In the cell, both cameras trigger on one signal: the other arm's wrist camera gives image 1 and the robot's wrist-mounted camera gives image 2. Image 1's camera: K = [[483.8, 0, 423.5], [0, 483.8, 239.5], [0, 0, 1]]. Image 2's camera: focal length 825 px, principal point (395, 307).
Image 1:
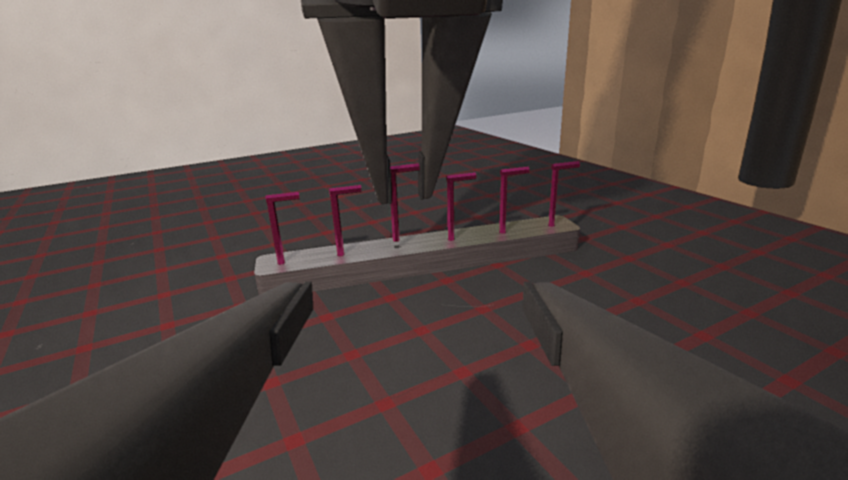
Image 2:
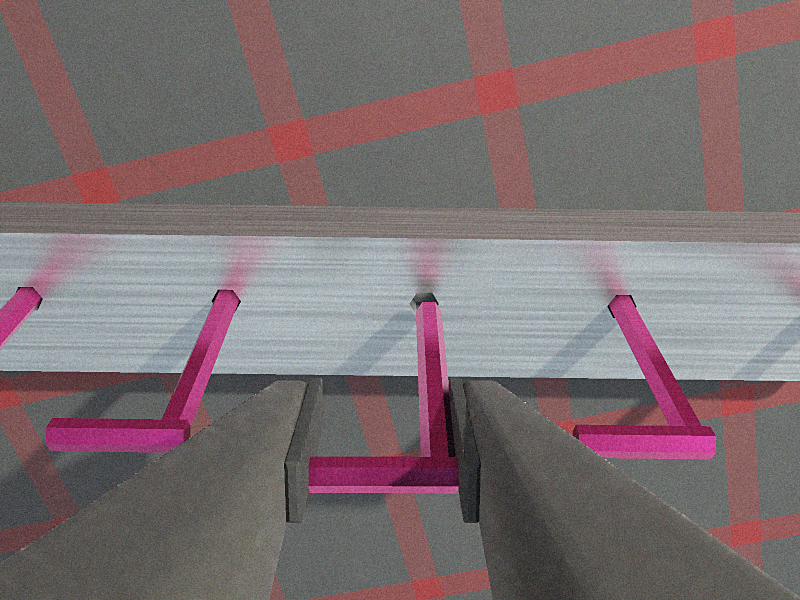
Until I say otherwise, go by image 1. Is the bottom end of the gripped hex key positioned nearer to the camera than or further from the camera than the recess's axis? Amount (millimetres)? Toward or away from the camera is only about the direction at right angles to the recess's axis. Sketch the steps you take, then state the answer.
Image 1: tip at (396, 240), recess at (397, 246)
Image 2: tip at (428, 311), recess at (424, 303)
Let g be the gap along the axis, d the offset away from image 1's camera, and s the offset to the right in image 1
s ≈ -0.4 mm
In image 1 it looks 3.7 mm out along the axis: 0.91 g + 0.42 d = 3.7
In image 2 it looks 1.3 mm out along the axis: 0.45 g + 0.86 d - 0.23 s = 1.3
Solving: g = 4.5 mm, d = -1.0 mm
Answer: 1.0 mm nearer

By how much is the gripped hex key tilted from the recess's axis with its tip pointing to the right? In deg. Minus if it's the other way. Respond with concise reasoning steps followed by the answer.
Tip at (396, 240)
30 mm back along its center line: (393, 195)
If it were straight, that would be at (393, 195)
The difference has a component of 0.3 px to the right
At about 1.68 px/mm, that's 0.3 / 1.68 = 0.2 mm
Its tail end leans asin(0.2 / 30) = 0° that way
Answer: 0

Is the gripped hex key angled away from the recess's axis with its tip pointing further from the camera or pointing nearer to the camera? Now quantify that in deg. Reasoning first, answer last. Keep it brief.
Tip at (396, 240)
30 mm back along its center line: (393, 195)
If it were straight, that would be at (393, 195)
The difference has a component of 0.3 px nearer to the camera
At about 0.54 px/mm, that's 0.3 / 0.54 = 0.6 mm
Its tail end leans asin(0.6 / 30) = 1° that way, so its tip points further from the camera
Answer: 1° further

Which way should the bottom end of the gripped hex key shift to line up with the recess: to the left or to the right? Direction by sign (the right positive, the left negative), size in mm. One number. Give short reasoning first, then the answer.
Tip at (396, 240), recess at (397, 246)
Gap along the axis ≈ 4.5 mm
Pushed straight in, it lands at (396, 247)
Its miss has a component of 0.7 px to the left
Scale that way ≈ 1.6 px/mm
Offset = 0.7 / 1.6 = 0.4 mm
Answer: 0.4
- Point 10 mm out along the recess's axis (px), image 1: (396, 232)
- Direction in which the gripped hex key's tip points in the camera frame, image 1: [0.03, 0.91, 0.42]
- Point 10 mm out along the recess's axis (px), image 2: (425, 330)
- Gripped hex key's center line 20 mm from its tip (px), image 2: (432, 369)
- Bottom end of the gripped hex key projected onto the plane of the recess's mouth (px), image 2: (427, 299)
